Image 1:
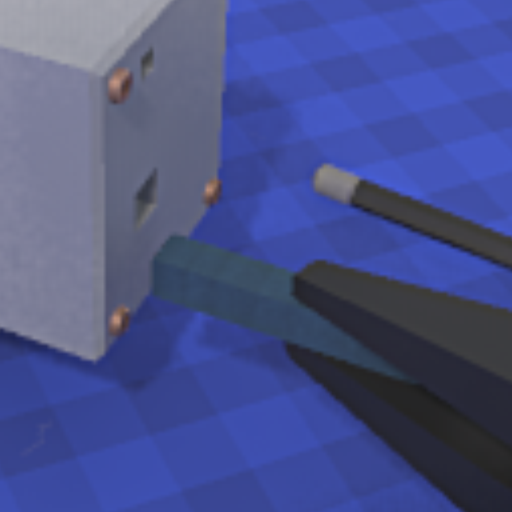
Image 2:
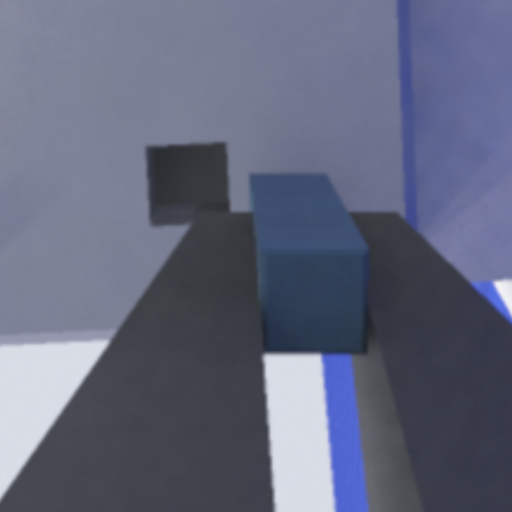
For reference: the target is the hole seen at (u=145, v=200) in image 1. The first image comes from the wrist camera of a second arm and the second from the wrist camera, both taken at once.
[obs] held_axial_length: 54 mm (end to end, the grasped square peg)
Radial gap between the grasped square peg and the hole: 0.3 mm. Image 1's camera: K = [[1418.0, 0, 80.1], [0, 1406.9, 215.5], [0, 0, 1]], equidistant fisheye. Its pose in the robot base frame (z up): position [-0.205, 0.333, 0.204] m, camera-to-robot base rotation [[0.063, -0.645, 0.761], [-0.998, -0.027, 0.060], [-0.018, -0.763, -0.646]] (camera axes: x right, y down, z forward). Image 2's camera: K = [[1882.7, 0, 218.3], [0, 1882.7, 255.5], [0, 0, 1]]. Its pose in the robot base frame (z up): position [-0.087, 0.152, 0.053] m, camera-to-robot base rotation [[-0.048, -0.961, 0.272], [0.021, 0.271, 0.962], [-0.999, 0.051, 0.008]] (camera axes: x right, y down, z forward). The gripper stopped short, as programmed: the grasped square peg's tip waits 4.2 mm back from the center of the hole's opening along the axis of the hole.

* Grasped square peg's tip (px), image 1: [160, 263]
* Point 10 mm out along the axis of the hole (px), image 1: [202, 218]
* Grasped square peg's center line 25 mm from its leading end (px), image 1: [301, 310]
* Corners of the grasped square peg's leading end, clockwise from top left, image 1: [170, 235], [168, 268], [150, 291], [152, 259]
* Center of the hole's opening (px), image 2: [188, 184]
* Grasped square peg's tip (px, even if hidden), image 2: [287, 211]
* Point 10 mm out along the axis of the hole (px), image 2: [186, 195]
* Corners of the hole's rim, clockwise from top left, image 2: [145, 146], [226, 141], [231, 222], [149, 226]
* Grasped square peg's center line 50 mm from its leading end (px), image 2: [311, 293]
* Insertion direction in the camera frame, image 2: [0.00, -0.15, 0.99]
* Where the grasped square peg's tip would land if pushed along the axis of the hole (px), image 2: [286, 206]
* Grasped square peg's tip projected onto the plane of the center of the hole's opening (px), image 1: [137, 256]
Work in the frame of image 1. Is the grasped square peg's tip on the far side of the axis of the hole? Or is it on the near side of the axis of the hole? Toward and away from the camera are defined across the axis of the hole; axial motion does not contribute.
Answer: Far side
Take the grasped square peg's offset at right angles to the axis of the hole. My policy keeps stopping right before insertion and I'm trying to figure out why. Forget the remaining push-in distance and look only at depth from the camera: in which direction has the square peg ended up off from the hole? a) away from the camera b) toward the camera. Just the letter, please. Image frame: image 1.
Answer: a
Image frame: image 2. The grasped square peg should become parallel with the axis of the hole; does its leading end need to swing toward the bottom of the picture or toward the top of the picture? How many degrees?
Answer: 0°
